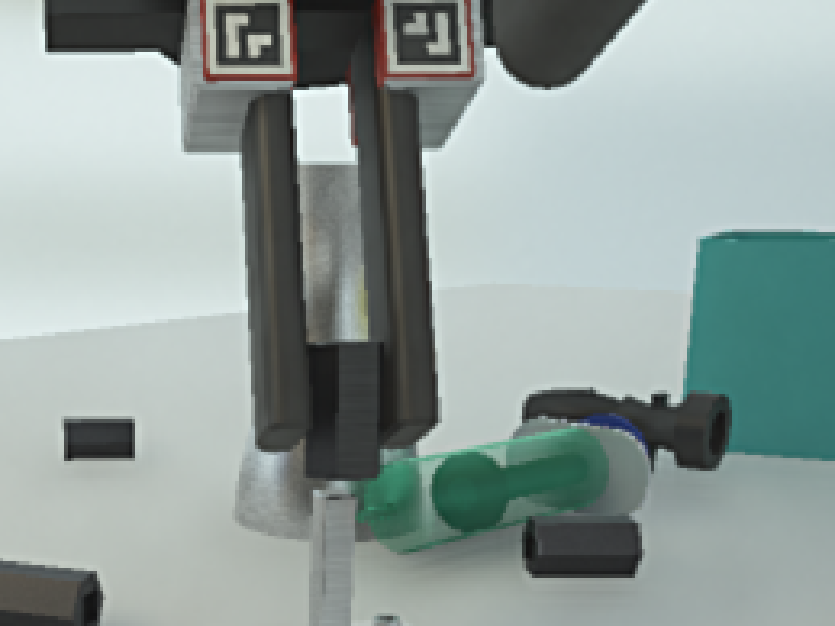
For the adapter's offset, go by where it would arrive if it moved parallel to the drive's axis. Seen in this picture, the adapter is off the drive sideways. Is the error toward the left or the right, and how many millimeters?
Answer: Toward the right, 1.6 mm
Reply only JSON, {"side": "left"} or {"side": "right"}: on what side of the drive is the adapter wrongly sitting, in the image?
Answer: {"side": "right"}
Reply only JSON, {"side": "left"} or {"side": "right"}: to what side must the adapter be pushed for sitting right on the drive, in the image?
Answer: {"side": "left"}
